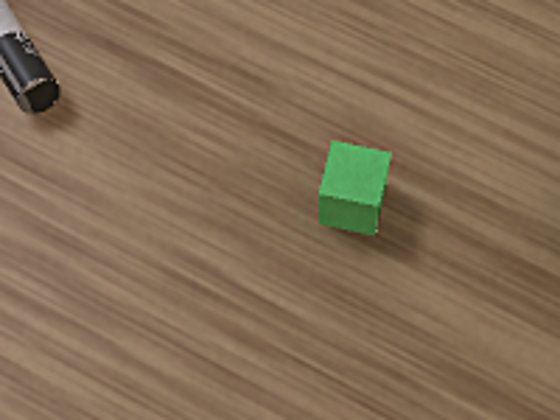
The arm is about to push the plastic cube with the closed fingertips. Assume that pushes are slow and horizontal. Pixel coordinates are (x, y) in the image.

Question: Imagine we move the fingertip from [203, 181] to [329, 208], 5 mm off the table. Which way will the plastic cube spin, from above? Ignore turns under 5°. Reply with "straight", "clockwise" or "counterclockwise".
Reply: counterclockwise
